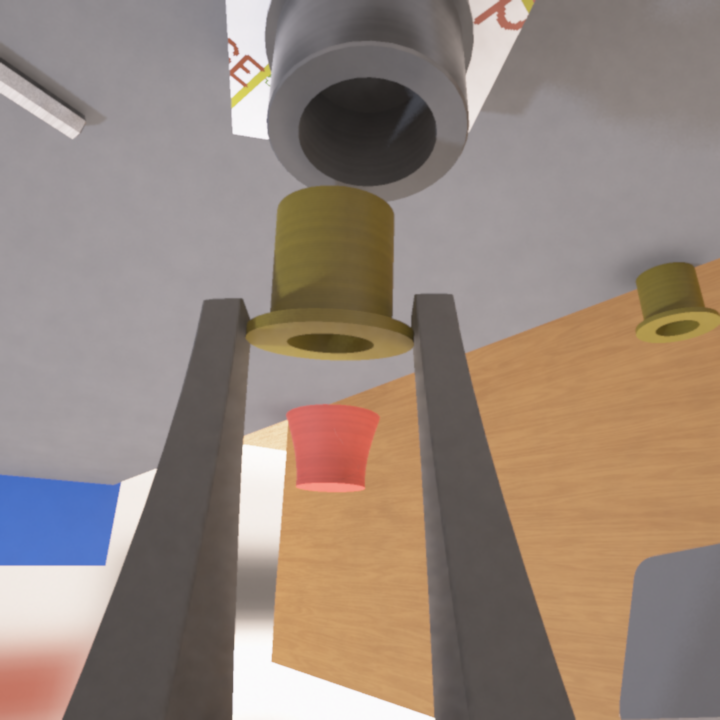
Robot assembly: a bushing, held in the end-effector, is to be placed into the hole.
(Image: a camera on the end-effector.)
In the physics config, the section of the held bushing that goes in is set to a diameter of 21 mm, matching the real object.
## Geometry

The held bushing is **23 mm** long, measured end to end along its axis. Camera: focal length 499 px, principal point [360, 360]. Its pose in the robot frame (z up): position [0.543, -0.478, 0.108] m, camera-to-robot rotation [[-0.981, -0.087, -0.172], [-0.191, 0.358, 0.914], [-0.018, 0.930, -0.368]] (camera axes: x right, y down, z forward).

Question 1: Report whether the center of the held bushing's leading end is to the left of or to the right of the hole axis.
left

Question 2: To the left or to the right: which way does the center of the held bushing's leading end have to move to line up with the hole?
right

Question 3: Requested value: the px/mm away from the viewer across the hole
4.6

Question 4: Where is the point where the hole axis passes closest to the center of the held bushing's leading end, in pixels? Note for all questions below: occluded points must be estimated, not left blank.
[366, 185]

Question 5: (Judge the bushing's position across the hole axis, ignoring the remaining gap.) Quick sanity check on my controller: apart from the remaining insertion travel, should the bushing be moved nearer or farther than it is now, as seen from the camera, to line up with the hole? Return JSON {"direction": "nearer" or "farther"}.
{"direction": "nearer"}

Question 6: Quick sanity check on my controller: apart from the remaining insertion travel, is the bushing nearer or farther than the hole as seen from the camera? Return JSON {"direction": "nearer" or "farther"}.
{"direction": "farther"}

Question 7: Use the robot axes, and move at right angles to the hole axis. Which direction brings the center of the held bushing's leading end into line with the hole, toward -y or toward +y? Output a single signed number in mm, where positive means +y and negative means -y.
-9

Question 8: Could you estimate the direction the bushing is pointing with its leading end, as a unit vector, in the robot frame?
[0.02, -0.18, -0.98]

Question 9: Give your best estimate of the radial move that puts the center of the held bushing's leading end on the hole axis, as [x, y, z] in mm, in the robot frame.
[-3.7, -9.1, 0.0]

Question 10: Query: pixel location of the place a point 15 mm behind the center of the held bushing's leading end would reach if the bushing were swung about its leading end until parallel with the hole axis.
[332, 290]

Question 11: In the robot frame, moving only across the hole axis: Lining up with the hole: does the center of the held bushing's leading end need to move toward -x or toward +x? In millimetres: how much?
4 mm -x

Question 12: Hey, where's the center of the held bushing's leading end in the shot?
[336, 216]

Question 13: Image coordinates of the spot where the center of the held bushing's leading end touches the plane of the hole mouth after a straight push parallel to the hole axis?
[338, 172]

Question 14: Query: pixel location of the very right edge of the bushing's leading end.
[394, 219]

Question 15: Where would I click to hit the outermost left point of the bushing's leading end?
[277, 214]

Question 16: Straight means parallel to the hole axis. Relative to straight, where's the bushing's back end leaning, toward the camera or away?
It's leaning away from the camera.

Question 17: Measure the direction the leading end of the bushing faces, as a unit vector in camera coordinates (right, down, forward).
[0.03, -0.98, 0.20]

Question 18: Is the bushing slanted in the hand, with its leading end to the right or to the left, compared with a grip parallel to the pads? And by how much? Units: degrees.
3 deg right

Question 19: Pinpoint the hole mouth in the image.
[367, 138]

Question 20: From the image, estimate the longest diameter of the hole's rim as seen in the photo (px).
139

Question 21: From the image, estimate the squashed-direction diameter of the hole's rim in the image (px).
108
